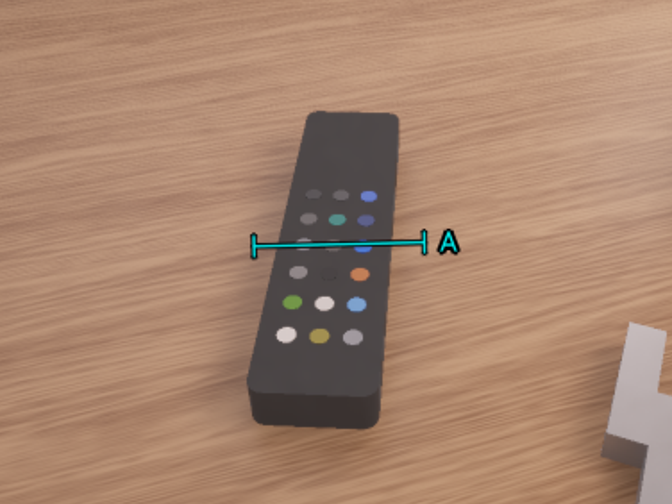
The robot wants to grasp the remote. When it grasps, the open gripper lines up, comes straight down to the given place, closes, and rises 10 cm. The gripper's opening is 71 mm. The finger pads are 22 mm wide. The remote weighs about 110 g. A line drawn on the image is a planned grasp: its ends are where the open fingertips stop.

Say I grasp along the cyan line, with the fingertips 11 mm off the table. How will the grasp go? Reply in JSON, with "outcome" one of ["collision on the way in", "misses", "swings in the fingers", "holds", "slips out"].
{"outcome": "holds"}
